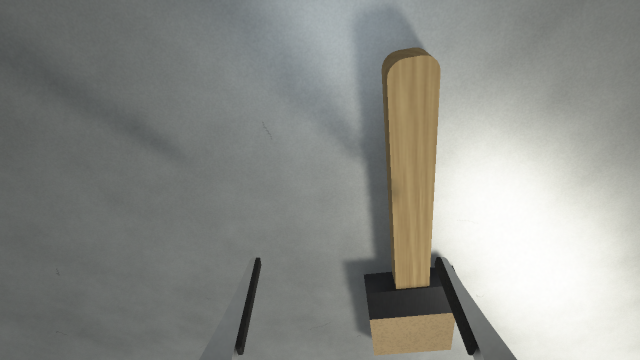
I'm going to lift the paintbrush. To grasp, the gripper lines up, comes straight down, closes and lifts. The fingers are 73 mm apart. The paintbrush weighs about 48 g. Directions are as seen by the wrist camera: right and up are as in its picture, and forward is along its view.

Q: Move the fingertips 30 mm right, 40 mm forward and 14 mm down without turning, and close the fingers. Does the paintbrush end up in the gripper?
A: Yes
